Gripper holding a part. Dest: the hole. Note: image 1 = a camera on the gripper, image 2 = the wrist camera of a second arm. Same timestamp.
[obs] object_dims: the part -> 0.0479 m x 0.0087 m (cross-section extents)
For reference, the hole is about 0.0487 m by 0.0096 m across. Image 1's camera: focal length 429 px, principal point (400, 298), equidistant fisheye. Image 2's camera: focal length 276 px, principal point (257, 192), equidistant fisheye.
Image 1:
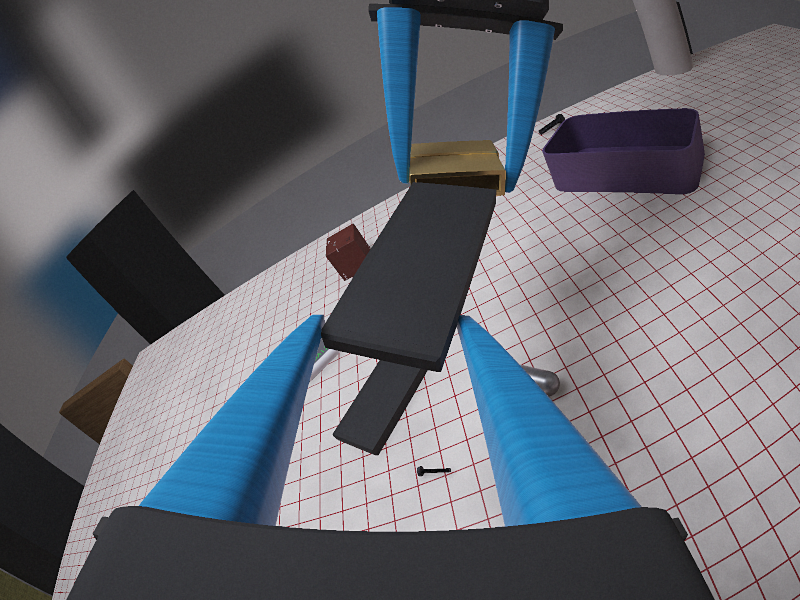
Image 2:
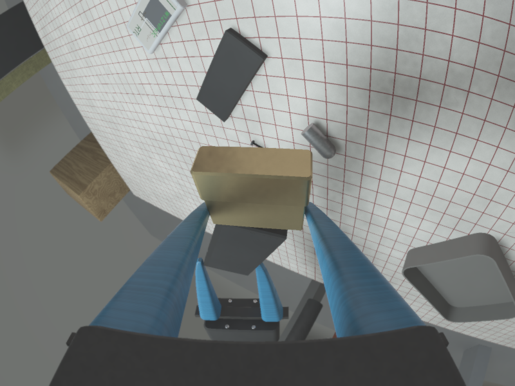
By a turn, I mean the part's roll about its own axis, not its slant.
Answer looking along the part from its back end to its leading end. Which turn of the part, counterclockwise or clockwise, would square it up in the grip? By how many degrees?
8° clockwise
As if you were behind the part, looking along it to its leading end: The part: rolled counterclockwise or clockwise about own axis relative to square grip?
counterclockwise
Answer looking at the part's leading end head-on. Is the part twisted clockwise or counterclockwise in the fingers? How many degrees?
8° clockwise
